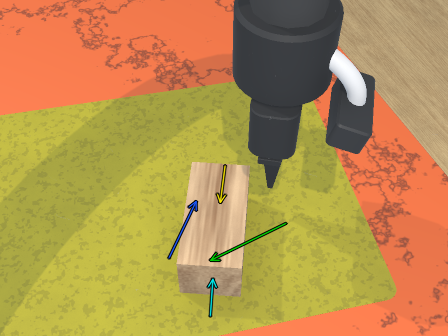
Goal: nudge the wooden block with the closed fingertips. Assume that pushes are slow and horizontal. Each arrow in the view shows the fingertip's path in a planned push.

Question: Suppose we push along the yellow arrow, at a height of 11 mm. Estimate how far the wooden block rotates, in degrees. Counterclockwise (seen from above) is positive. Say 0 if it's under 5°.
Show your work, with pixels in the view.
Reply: The push goes from (225, 165) to (220, 202).
In the view, it goes mostly down.
The center of mass is at (215, 227). Projected to the push's height, it's at (215, 235).
The push's line passes through the center of mass.
Pushing down, through the center of mass, slides it with almost no turn.
Answer: 0
